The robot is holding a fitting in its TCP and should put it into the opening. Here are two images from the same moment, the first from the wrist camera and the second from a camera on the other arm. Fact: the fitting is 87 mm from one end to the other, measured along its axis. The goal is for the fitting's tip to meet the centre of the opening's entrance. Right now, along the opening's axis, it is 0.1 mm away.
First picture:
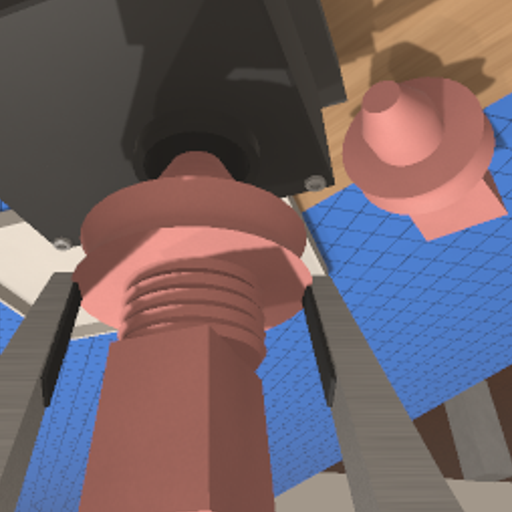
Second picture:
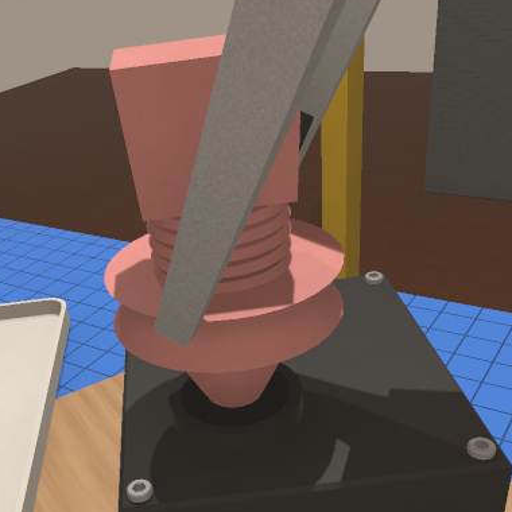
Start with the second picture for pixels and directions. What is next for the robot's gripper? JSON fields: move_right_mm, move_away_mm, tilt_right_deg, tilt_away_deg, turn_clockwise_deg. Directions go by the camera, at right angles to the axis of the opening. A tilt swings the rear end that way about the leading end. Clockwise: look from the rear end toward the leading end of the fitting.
{"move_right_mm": 0.0, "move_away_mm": 0.0, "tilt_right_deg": 0, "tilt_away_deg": 0, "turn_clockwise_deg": 0}
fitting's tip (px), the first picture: (196, 168)
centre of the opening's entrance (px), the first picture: (196, 167)
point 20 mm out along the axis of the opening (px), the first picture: (195, 225)
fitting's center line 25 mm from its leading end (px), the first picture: (194, 242)
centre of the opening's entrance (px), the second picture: (234, 391)
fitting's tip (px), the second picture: (234, 390)
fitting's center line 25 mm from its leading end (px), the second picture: (227, 311)
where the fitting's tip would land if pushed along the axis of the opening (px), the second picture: (234, 391)
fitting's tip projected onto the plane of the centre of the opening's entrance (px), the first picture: (196, 167)
